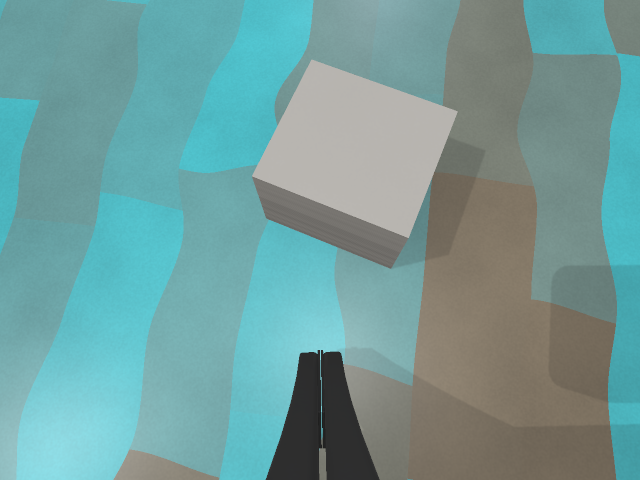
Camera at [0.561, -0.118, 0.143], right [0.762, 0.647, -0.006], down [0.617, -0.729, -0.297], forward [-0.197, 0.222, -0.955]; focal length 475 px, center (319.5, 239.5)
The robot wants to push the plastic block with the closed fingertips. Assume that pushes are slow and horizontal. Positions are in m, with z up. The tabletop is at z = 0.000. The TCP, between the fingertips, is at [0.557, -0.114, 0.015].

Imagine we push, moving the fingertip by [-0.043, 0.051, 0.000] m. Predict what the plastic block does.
It slides, and turns clockwise by about 30° (seen from above).

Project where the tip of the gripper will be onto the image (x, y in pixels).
[321, 139]

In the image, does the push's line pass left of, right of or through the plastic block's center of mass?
Left of it

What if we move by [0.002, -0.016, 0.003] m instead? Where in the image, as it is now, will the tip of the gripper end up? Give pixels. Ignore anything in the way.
[285, 422]

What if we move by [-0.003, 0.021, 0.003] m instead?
[363, 293]
